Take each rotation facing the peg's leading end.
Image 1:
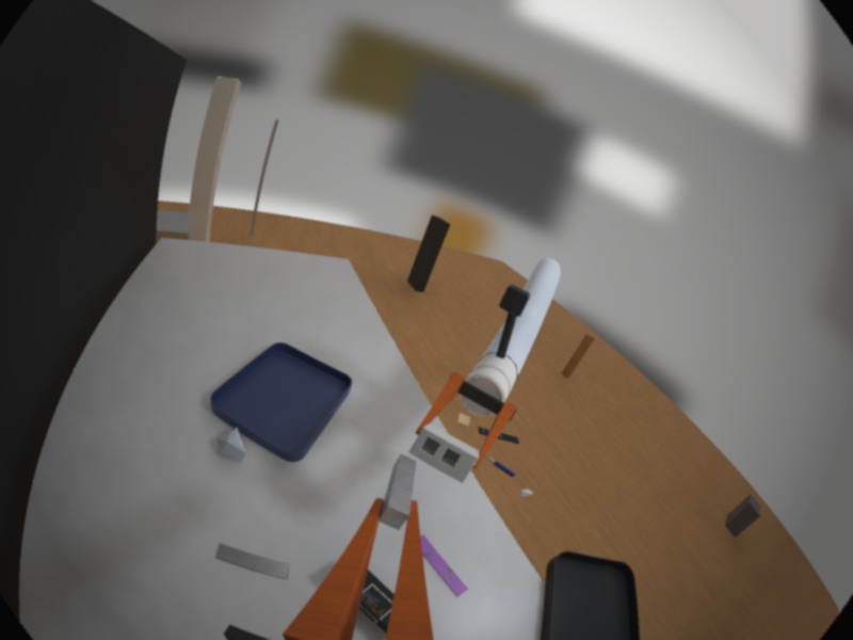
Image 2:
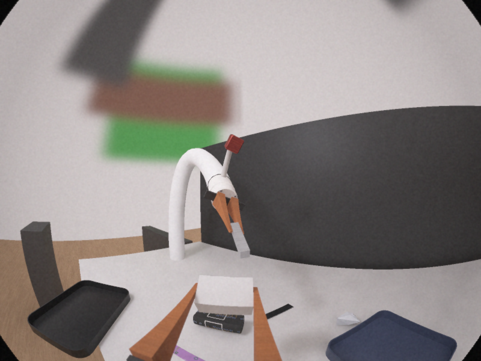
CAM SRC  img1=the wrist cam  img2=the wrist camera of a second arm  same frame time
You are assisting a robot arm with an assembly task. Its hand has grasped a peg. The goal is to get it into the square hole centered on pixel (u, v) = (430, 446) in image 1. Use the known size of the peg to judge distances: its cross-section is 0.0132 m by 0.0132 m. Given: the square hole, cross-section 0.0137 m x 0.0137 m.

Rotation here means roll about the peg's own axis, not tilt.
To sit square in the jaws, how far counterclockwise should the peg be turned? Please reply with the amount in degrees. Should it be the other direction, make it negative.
-27
